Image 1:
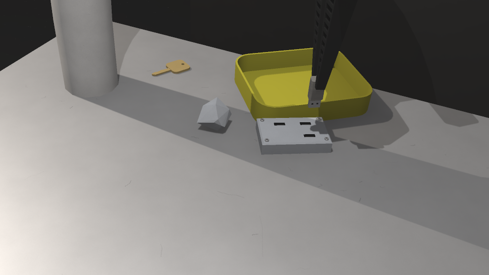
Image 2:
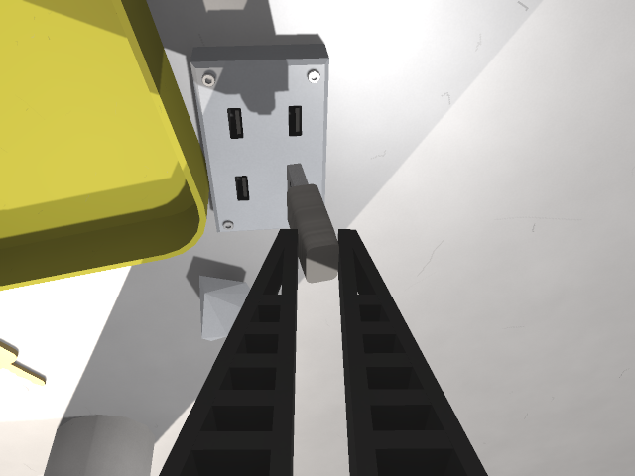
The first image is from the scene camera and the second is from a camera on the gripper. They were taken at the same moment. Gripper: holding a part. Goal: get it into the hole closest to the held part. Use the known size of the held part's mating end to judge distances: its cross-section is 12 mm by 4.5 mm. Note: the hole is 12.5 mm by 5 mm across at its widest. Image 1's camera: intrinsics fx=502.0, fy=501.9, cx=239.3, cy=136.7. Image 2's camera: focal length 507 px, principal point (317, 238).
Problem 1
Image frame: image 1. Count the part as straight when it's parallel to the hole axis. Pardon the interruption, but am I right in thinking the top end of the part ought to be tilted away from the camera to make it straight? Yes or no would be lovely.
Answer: Yes
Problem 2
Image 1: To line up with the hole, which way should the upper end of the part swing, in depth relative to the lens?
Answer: Away from the lens
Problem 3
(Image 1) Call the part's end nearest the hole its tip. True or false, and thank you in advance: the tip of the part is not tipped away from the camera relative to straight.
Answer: False
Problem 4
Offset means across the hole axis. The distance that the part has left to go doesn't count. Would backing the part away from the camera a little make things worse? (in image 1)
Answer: Yes
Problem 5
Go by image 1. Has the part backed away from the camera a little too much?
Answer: Yes
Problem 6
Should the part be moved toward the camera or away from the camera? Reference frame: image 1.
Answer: toward the camera
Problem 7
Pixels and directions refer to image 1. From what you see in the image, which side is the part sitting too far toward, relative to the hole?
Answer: The left
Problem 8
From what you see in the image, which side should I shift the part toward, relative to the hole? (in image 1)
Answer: The right
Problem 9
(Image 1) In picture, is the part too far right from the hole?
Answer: No
